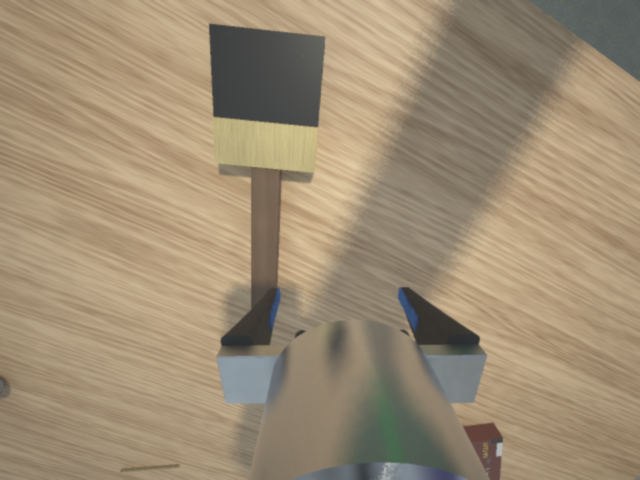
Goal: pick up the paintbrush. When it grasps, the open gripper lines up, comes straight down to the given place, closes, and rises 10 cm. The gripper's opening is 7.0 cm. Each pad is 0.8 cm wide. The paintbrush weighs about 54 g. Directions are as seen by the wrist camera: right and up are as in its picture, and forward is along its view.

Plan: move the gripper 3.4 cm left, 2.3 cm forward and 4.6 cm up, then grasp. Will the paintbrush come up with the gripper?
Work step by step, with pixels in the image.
Open fingertips: [235, 219] and [337, 218]
Their height above the table: 0.9 cm
Way in: clear.
The fingers overlap it by 0.3 cm from their tips.
Width at the pads: 1.8 cm
Once gripped, the pads press on it head-on.
Weight: about 54 g
Center of mass: [267, 163], 3.6 cm horizontally from the middle of where it's gripped
The pads can hold that.
Answer: Yes

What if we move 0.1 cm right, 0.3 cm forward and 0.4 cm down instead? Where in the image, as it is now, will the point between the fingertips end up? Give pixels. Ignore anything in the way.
[340, 299]
